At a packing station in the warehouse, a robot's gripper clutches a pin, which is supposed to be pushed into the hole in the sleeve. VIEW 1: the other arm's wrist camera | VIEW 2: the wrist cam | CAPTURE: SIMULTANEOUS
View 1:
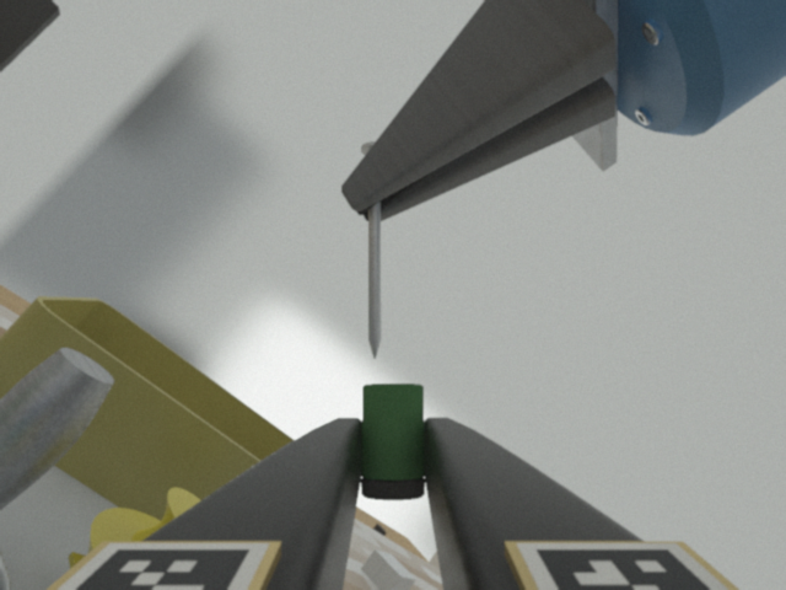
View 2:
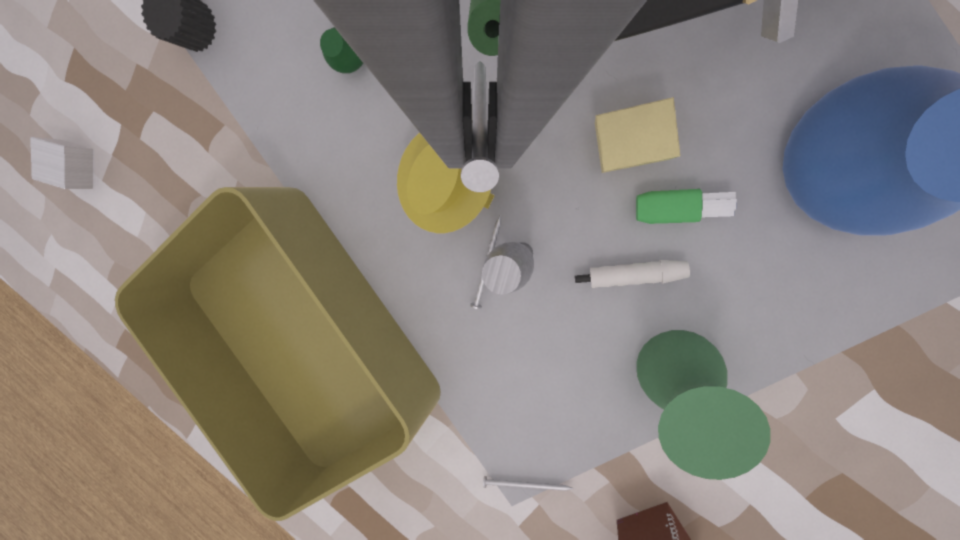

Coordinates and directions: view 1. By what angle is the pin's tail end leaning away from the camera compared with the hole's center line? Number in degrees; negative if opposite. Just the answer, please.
-1.1

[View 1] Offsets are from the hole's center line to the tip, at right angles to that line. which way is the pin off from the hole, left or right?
left

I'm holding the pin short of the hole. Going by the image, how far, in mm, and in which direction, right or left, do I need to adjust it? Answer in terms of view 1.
4.4 mm, right

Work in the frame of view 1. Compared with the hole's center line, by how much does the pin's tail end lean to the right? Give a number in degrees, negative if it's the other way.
-0.5

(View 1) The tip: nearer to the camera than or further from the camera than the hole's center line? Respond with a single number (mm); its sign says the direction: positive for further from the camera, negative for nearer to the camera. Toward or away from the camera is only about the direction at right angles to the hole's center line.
5.6
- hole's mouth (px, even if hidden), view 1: (393, 385)
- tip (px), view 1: (374, 358)
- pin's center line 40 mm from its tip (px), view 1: (374, 206)
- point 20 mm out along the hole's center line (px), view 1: (393, 301)
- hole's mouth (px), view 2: (492, 29)
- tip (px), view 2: (480, 61)
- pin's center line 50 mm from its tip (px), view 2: (480, 157)
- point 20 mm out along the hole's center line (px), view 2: (492, 55)
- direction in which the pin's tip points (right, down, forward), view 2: [0.00, -0.72, 0.69]
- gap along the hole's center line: 6.7 mm
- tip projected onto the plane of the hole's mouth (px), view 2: (480, 53)
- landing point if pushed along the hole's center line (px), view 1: (374, 386)

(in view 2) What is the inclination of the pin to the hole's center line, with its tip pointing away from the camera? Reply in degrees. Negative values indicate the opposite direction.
0.0
